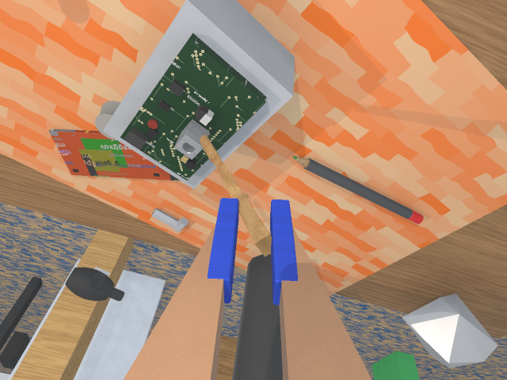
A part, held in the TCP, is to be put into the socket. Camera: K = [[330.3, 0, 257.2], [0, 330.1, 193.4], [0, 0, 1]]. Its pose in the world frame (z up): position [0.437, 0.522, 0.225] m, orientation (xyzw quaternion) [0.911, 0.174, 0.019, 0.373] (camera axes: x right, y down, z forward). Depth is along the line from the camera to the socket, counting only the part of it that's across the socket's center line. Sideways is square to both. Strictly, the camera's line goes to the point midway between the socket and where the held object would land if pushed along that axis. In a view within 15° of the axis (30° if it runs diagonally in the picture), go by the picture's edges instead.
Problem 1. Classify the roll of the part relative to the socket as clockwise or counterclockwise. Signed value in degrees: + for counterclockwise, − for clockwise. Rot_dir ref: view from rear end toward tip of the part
-26
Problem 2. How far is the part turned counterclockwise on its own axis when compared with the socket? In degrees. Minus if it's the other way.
-26
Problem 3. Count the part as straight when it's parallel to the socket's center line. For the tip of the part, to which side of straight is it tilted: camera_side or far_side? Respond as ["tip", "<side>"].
["tip", "far_side"]
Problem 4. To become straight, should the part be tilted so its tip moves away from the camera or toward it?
It should be tilted so its tip moves toward the camera.
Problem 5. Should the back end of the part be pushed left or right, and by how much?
Left, 25°
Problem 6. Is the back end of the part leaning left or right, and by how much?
Right, 25°
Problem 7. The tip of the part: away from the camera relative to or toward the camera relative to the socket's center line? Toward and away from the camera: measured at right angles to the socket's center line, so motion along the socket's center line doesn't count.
toward
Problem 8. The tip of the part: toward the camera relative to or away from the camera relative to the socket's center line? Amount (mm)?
toward, 10.9 mm
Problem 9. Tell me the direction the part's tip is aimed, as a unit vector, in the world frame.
[-0.44, -0.19, -0.88]
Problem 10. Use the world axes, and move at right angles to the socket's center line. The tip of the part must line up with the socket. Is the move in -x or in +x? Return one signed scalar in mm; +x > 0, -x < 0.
-7.5
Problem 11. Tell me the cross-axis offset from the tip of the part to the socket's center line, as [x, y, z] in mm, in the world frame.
[-7.5, -10.3, 0.0]
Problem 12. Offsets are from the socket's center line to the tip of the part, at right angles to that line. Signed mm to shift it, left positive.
6.6 mm
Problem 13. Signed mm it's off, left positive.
-6.6 mm
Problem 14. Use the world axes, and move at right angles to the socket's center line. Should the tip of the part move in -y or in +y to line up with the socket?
-y
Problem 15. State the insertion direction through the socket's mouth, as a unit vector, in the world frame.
[0.00, 0.00, -1.00]
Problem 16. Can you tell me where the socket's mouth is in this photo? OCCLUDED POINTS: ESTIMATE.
(188, 147)
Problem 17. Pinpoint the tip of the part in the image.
(205, 139)
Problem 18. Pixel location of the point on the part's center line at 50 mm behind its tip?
(238, 197)
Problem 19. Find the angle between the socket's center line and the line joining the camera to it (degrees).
39°
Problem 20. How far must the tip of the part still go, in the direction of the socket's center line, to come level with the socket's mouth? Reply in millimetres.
1.7 mm
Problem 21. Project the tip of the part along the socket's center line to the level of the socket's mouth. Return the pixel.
(206, 137)
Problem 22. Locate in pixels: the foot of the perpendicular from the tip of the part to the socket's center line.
(187, 149)
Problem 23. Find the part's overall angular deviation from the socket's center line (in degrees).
29°
